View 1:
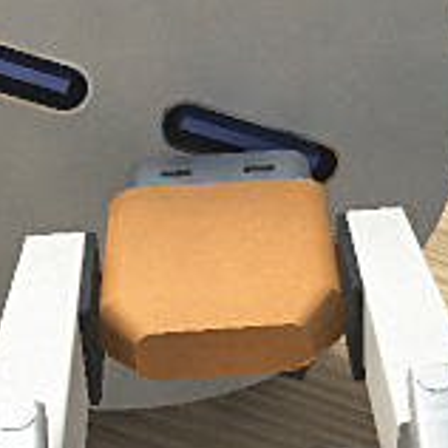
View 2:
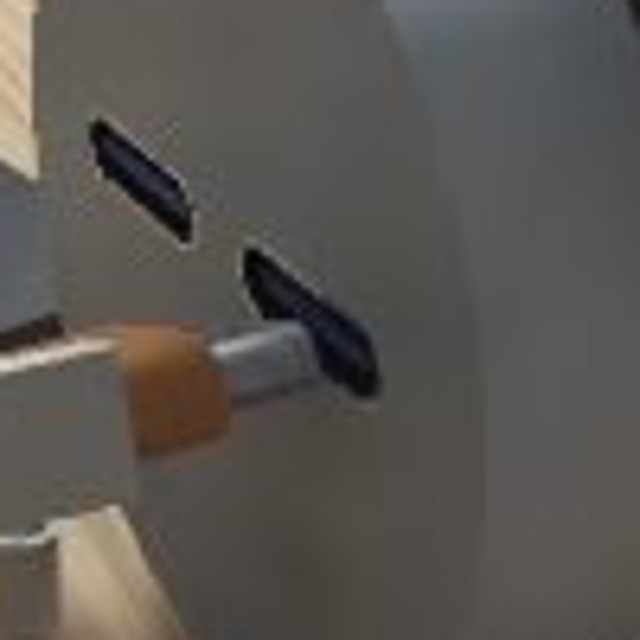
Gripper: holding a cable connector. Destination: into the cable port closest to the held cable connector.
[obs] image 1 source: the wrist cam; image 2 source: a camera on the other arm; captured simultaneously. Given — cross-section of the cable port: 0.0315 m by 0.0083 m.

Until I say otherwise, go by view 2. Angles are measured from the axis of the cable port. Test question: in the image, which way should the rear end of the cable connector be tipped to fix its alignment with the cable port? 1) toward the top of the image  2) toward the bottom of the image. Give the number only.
1

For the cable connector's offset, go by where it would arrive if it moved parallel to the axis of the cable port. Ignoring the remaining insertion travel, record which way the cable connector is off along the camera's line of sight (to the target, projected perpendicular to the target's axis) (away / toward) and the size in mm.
Away, 6.2 mm

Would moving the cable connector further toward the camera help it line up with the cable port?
Yes

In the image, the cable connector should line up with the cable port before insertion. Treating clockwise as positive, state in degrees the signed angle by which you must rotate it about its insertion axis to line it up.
+24°

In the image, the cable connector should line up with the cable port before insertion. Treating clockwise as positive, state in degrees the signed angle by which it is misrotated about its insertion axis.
-24°

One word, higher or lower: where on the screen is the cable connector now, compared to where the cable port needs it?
lower
